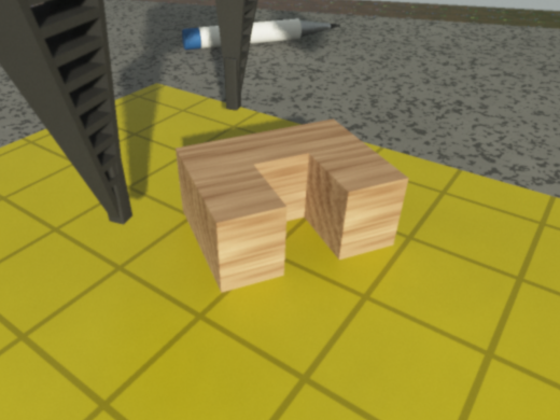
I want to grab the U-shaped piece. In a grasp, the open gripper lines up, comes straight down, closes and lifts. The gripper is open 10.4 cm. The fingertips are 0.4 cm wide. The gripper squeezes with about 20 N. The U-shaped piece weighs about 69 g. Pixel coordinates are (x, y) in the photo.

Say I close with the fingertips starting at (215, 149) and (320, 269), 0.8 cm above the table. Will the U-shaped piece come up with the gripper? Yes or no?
Yes
